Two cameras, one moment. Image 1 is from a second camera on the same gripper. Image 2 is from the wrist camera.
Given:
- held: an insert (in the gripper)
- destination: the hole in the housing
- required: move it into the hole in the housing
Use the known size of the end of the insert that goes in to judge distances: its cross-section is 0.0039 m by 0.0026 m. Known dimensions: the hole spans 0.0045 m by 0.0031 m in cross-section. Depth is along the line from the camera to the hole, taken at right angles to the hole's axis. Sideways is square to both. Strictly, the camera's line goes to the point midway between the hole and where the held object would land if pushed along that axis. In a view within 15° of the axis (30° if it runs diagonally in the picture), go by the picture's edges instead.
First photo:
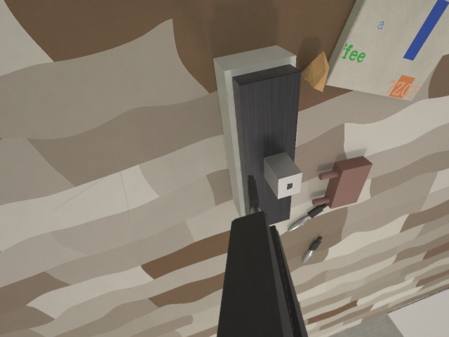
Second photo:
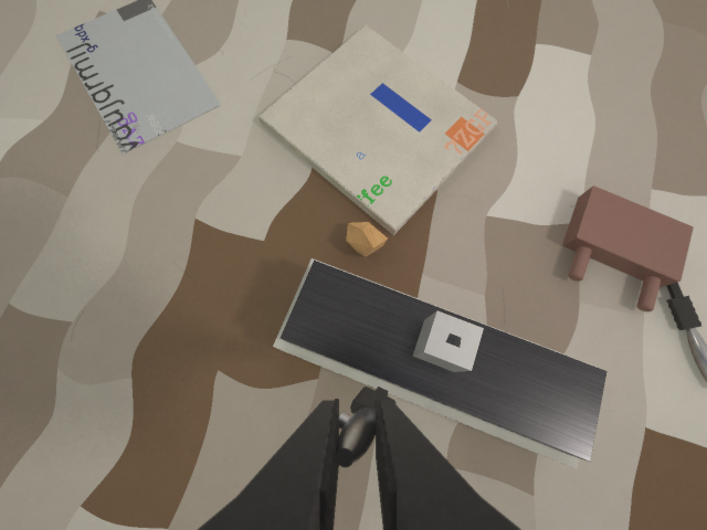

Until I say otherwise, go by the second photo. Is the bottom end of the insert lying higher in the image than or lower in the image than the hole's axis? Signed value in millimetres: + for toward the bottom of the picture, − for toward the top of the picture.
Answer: 15
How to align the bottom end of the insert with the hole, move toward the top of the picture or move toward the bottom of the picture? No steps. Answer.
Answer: up
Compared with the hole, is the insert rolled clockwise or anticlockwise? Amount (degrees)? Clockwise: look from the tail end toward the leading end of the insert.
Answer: 2° clockwise
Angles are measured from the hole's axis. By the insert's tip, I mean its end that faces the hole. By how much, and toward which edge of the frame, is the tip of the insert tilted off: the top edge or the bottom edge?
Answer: 11° toward the top edge
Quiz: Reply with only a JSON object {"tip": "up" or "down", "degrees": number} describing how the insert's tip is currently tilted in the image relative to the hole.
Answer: {"tip": "up", "degrees": 11}
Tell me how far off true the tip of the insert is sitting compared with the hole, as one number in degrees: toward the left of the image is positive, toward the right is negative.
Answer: -13°
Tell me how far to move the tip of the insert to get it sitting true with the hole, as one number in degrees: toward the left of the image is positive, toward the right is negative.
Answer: 13°
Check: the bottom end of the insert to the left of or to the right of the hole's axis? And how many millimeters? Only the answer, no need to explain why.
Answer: 22 mm left
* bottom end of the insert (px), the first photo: [250, 178]
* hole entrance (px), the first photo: [289, 186]
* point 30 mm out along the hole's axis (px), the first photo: [321, 231]
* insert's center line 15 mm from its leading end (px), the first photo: [253, 198]
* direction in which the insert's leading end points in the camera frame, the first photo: [0.01, -0.53, 0.85]
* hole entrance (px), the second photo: [454, 340]
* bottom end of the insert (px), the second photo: [381, 392]
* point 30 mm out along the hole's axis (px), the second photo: [490, 327]
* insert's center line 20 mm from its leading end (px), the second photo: [370, 412]
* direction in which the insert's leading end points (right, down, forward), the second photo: [0.20, 0.10, 0.97]
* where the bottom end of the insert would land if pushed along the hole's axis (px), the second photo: [380, 392]
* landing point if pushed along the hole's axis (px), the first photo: [249, 175]
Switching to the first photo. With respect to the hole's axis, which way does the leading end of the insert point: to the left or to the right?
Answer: right
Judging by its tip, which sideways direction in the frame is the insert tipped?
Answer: Right
